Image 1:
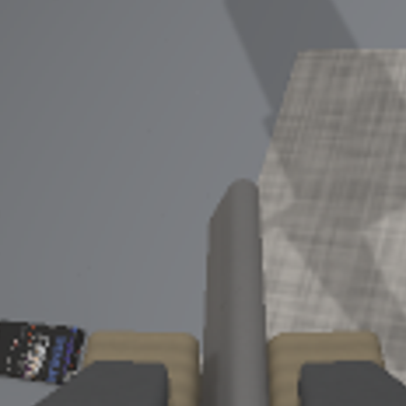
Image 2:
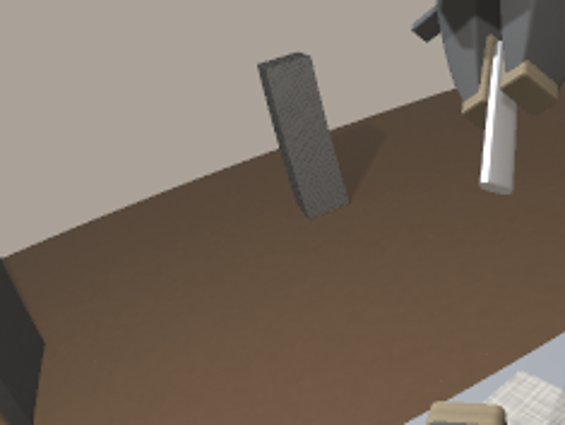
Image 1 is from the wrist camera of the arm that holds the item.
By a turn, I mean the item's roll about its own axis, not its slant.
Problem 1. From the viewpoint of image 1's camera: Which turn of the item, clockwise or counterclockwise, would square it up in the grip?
counterclockwise

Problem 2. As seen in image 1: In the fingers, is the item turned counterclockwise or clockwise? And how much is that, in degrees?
26° clockwise

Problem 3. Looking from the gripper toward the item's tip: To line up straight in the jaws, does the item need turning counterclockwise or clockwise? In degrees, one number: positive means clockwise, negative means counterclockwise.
-26
